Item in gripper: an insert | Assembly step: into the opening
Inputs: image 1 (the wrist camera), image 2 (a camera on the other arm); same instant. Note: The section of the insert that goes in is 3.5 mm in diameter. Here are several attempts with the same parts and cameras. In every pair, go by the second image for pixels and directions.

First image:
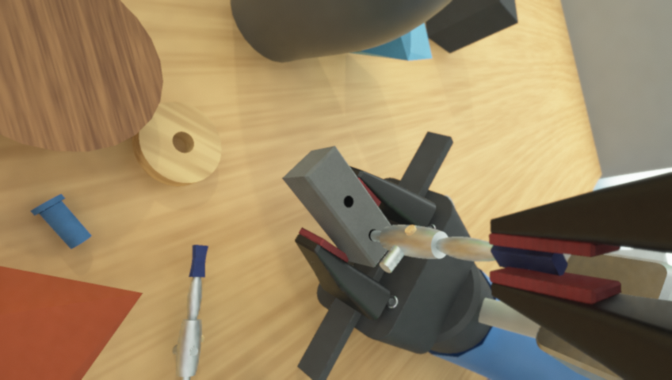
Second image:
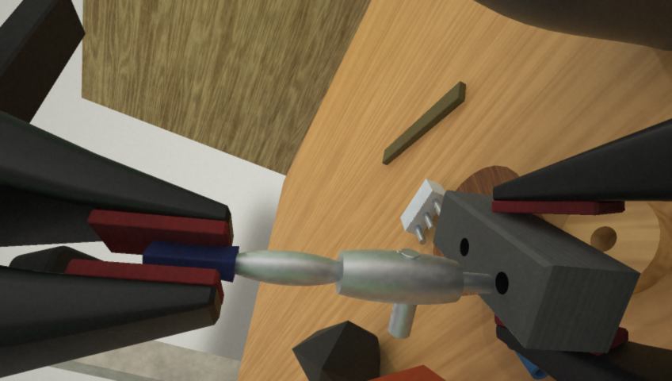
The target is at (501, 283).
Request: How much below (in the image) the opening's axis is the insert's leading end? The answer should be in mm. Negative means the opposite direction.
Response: 0.4

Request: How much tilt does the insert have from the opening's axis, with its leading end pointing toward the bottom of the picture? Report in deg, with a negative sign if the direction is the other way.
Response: 0

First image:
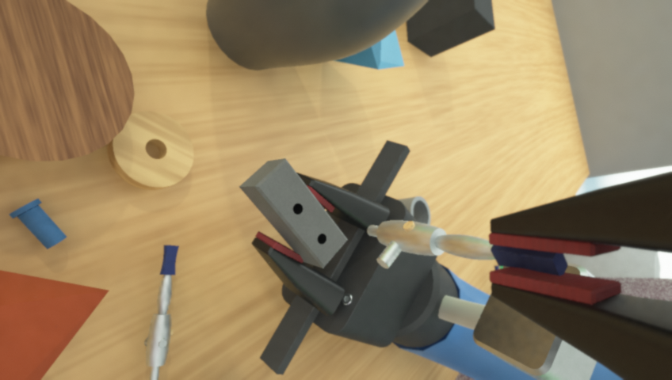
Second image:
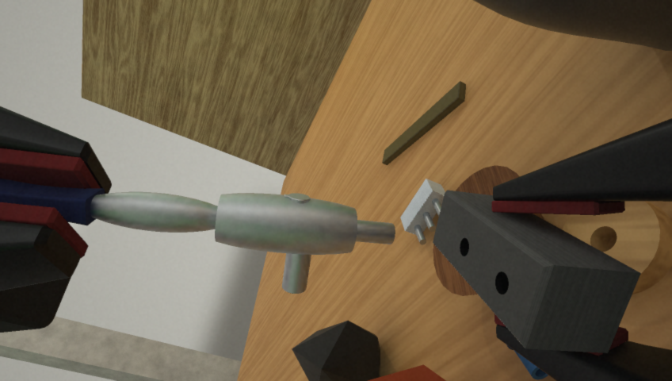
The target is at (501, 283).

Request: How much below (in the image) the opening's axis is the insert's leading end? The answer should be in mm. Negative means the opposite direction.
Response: -6.6

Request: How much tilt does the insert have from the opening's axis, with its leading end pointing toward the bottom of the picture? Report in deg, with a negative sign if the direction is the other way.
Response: 0

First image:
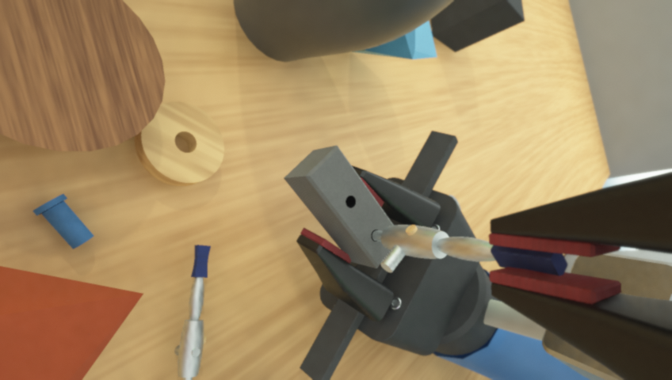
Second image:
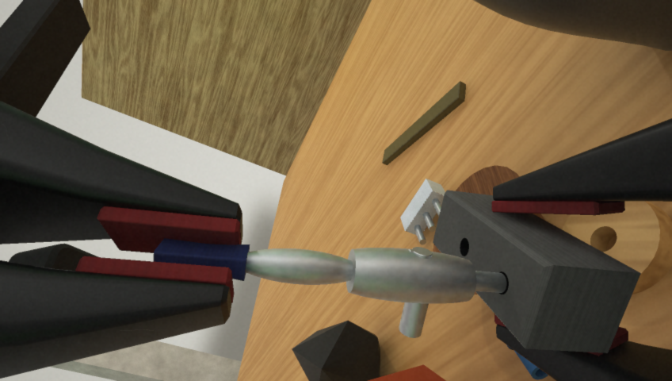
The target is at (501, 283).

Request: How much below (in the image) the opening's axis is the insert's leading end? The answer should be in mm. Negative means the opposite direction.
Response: 0.0

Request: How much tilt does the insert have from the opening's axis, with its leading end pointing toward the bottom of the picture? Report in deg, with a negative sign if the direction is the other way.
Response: 0
